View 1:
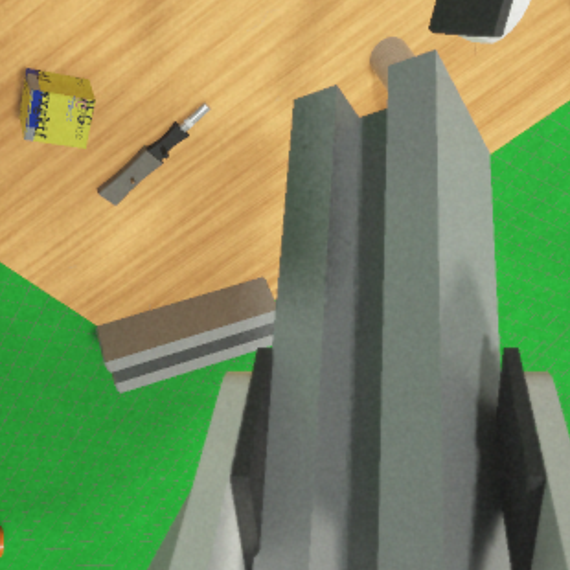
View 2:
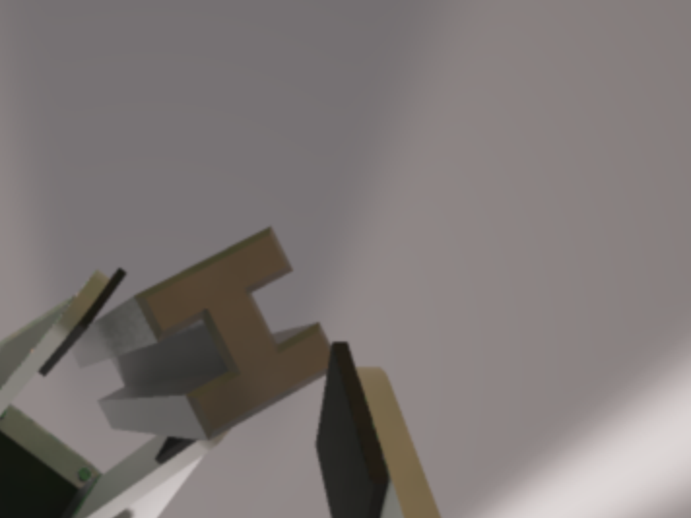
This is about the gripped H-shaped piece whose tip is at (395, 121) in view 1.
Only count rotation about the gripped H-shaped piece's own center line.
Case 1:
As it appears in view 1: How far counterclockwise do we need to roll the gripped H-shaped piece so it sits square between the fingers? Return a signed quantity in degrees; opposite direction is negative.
-25

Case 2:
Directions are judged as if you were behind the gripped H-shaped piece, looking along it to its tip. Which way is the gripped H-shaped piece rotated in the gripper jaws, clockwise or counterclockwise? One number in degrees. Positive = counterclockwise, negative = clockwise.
25

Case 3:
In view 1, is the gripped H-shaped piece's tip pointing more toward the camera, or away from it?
Away

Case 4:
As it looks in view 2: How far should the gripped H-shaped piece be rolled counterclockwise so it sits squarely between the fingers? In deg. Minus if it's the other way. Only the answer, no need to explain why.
25

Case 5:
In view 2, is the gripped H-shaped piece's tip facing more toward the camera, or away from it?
Toward
